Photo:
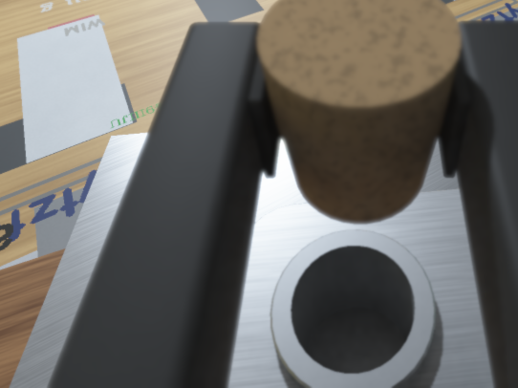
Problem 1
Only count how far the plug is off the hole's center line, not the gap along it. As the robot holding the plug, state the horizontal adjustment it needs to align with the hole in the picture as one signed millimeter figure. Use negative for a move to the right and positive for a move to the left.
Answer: +2.5 mm

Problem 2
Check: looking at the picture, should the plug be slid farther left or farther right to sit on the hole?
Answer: Farther left

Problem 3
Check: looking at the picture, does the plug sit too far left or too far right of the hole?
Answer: Too far right

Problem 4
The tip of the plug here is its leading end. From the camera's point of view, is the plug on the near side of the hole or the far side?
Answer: The far side.

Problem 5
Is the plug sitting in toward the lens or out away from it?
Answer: out

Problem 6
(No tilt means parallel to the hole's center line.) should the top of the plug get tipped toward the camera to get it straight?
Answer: no
